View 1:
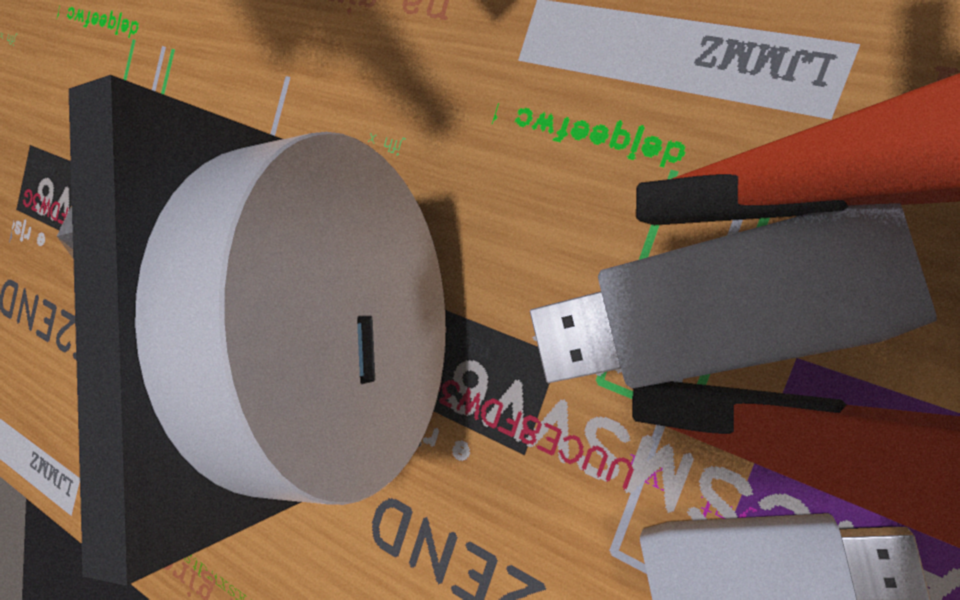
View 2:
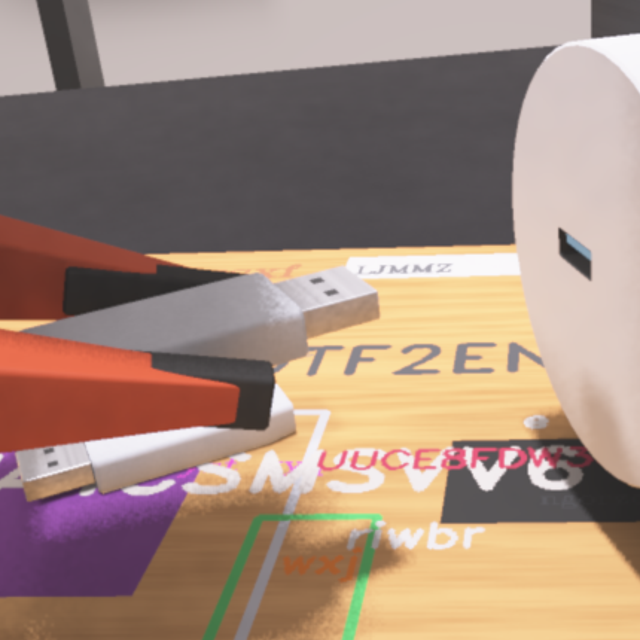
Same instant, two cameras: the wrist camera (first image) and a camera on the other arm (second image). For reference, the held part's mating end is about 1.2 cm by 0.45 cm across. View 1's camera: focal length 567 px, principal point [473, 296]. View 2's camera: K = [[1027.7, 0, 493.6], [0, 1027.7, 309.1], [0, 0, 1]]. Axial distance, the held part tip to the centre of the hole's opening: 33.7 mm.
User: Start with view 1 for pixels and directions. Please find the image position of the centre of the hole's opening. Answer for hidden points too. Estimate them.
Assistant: [366, 349]
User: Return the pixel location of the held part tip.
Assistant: [541, 345]
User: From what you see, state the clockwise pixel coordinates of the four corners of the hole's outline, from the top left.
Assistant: [356, 315], [372, 315], [375, 381], [360, 385]
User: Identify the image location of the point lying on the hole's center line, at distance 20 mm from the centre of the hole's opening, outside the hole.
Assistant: [464, 346]
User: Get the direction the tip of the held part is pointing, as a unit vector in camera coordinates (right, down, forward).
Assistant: [-0.89, 0.25, 0.38]
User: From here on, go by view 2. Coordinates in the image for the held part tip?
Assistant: [362, 291]
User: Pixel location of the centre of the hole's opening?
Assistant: [574, 253]
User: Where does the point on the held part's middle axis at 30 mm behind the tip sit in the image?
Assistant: [155, 346]
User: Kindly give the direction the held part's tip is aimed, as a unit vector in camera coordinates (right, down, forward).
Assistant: [0.86, -0.25, 0.45]
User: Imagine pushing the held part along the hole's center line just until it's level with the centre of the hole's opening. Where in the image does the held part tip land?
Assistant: [574, 253]
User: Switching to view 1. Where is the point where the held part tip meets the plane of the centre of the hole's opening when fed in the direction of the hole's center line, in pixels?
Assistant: [366, 350]
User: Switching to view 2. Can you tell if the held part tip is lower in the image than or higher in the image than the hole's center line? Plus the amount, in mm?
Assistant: Higher, 0.1 mm
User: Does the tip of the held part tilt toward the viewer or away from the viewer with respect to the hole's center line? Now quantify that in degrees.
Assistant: Away, 10 degrees
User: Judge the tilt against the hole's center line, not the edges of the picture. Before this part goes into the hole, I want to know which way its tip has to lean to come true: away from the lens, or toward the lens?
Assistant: Toward the lens
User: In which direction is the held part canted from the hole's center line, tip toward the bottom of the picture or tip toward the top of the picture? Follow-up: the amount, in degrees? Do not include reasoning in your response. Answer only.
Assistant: Up, 4 degrees
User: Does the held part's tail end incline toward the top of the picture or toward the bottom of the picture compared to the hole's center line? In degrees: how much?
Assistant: Down, 4 degrees
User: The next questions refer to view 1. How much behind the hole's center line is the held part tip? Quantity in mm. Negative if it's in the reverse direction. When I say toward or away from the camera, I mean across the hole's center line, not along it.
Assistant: 0.0
